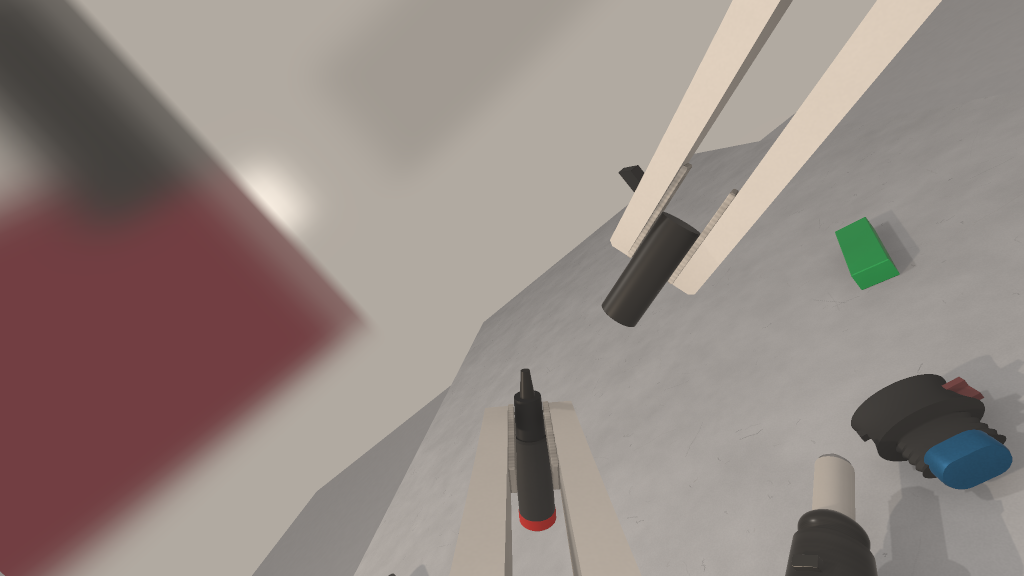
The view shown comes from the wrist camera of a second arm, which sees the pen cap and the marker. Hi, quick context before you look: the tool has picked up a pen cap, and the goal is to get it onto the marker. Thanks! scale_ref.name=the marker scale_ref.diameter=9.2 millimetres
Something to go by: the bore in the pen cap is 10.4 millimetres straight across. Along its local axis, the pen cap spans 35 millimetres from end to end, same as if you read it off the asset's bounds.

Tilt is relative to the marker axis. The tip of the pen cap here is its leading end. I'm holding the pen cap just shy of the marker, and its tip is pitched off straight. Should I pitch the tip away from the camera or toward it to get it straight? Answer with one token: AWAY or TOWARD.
TOWARD
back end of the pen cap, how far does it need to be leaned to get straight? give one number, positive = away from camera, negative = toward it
+11°
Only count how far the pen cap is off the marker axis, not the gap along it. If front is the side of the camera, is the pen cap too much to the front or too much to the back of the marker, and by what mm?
Too much to the back, 19.6 mm.
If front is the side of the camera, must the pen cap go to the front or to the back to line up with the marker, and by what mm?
To the front, 19.6 mm.
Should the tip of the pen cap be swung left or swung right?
It should be swung right.
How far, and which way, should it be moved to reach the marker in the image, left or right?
30.0 mm left
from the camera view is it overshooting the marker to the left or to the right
to the right
